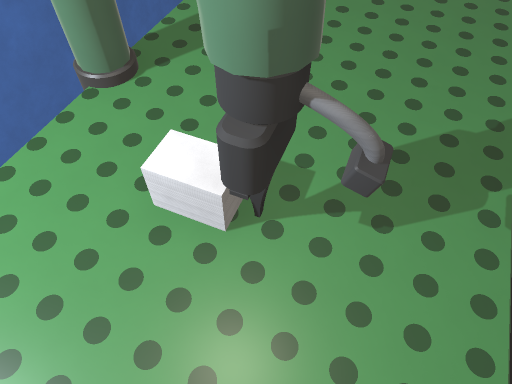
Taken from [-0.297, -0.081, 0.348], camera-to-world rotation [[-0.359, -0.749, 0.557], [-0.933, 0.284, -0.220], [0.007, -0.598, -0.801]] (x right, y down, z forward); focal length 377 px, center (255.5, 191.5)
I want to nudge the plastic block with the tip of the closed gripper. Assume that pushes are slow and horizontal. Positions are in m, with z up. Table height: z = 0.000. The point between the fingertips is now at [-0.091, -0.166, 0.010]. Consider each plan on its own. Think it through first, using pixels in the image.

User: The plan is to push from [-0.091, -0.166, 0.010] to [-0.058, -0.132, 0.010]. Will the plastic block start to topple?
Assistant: Center of mass: [198, 180]
Path: [258, 214] to [219, 200]
The push is 0.010 m up, and the edge of the base is 0.044 m past the center of mass.
Tipping takes table friction over about 4.4, and most tables have less.
Answer: No.

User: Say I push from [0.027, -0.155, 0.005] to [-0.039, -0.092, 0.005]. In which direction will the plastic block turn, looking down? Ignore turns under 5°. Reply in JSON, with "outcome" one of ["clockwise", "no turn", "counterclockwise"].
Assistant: Center of mass: [198, 180]
Path: [216, 145] to [179, 200]
Looking along the push, its line passes 0.018 m right of the center of mass.
Pushing on the right turns it counterclockwise.
Answer: {"outcome": "counterclockwise"}

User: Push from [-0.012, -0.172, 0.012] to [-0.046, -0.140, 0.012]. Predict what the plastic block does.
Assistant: Center of mass: [198, 180]
Path: [239, 159] to [222, 188]
Looking along the push, its line passes 0.021 m left of the center of mass.
Pushing on the left turns it clockwise.
Answer: It slides, and turns clockwise by about 20° (seen from above).

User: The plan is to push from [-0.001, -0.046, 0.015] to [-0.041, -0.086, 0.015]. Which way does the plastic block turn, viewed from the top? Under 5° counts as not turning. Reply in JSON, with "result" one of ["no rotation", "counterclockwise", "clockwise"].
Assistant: Center of mass: [198, 180]
Path: [130, 181] to [173, 197]
Looking along the push, its line passes 0.021 m right of the center of mass.
Pushing on the right turns it counterclockwise.
Answer: {"result": "counterclockwise"}

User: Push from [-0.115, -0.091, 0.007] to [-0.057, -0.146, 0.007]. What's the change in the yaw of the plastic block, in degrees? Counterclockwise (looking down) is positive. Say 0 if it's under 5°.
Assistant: Center of mass: [198, 180]
Path: [196, 257] to [230, 197]
Looking along the push, its line passes 0.033 m right of the center of mass.
Pushing on the right turns it counterclockwise.
Answer: 43

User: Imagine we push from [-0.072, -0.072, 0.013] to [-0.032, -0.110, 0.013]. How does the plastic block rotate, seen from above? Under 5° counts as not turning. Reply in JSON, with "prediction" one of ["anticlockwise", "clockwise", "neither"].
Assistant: Center of mass: [198, 180]
Path: [168, 225] to [193, 186]
Looking along the push, its line passes 0.010 m left of the center of mass.
Pushing on the left turns it clockwise.
Answer: {"prediction": "clockwise"}

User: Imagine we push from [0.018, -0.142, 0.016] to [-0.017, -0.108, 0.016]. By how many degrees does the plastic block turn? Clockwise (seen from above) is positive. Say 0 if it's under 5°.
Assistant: Center of mass: [198, 180]
Path: [207, 147] to [187, 175]
Looking along the push, its line passes 0.022 m right of the center of mass.
Pushing on the right turns it counterclockwise.
Answer: -21

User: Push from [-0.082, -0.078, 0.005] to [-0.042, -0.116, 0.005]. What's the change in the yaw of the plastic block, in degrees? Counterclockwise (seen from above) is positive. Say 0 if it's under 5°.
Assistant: Center of mass: [198, 180]
Path: [176, 235] to [201, 195]
Looking along the push, its line passes 0.001 m right of the center of mass.
That leaves almost no lever to turn it.
Answer: 0
